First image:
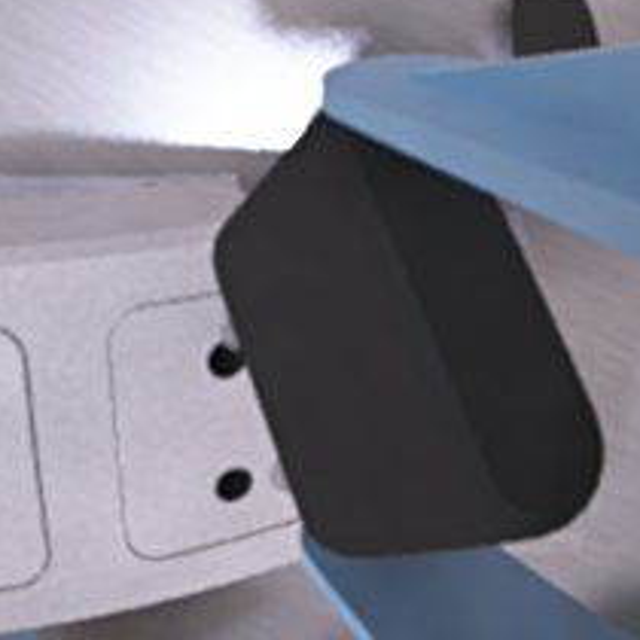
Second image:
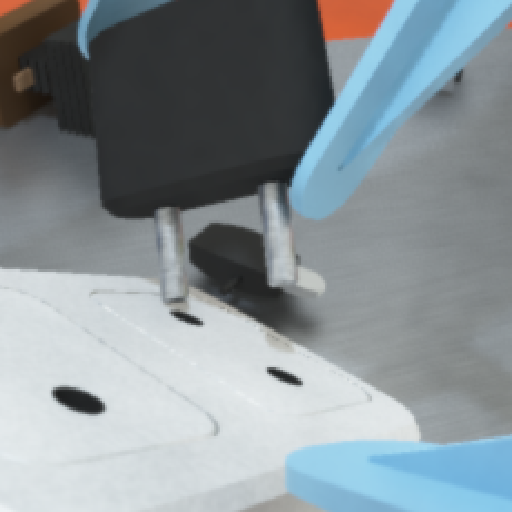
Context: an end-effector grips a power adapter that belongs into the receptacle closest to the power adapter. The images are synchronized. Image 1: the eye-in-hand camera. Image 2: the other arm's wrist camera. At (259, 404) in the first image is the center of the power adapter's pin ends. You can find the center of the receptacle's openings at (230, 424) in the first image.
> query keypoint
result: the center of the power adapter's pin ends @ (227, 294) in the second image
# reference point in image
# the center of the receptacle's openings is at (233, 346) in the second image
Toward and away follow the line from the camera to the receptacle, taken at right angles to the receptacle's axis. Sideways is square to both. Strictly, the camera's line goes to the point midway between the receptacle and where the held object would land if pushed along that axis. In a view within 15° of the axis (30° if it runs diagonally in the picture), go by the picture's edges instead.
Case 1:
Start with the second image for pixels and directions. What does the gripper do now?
Swing the power adapter's back end 27 degrees to the right and 17 degrees nearer to the camera, pivoting on its tip. Twist it 3 degrees clockwise, as seen from its back end. Move the power adapter 3.6 mm to the right and 3.6 mm nearer to the camera. Then guide it straight in.
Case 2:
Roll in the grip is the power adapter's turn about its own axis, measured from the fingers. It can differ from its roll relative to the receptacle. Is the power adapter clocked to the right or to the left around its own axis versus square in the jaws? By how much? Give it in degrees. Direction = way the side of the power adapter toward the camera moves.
0 degrees
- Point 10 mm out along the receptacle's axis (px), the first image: (267, 454)
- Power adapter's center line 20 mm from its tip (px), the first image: (331, 369)
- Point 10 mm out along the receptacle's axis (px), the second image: (258, 283)
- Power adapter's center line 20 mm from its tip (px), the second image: (213, 163)
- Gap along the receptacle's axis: 6.0 mm
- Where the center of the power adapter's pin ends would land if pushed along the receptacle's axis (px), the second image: (213, 330)
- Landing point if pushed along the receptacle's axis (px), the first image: (237, 389)
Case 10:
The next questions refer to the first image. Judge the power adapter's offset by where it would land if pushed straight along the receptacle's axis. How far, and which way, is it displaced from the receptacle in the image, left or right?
4.2 mm right
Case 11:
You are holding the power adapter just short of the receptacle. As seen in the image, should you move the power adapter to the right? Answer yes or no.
No
